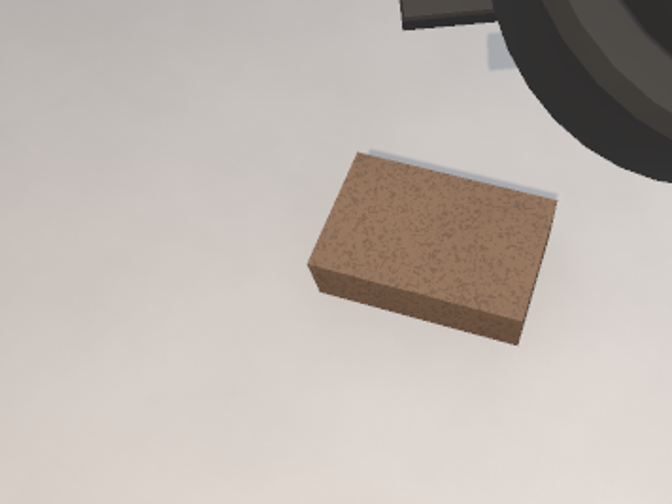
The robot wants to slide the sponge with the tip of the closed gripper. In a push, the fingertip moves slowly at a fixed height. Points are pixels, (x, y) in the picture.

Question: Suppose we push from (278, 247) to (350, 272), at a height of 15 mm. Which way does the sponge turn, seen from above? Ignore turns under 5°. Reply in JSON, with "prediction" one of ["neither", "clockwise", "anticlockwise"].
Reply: {"prediction": "anticlockwise"}
